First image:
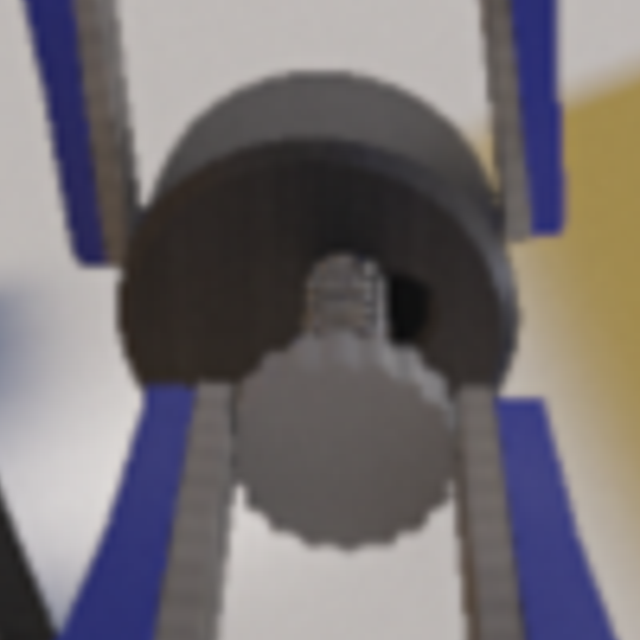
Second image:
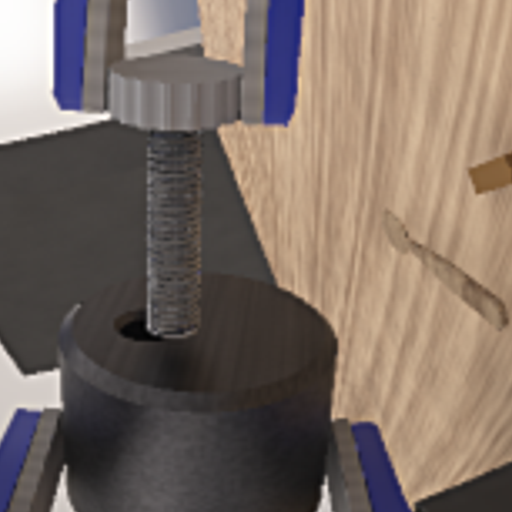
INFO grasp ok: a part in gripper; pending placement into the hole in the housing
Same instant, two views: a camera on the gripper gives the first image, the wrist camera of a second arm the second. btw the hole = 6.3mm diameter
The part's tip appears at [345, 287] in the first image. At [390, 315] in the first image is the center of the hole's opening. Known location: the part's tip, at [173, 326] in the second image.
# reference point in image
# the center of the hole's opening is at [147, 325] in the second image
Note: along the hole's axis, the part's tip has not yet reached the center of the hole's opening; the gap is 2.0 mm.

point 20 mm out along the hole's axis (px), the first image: [394, 419]
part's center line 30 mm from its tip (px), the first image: [344, 456]
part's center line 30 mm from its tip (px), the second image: [176, 73]
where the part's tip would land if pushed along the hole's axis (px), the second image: [172, 341]
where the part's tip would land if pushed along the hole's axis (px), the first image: [346, 279]
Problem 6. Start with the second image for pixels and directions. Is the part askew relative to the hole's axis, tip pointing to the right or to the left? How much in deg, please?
0°
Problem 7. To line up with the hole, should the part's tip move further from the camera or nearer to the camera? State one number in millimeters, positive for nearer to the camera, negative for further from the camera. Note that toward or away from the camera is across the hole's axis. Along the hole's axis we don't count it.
-3.8
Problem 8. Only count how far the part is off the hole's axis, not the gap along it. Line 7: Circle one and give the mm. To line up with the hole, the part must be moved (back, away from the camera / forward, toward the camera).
Back, away from the camera, 3.8 mm
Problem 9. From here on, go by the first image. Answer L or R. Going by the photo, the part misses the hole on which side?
L
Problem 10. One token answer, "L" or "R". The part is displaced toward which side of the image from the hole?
L
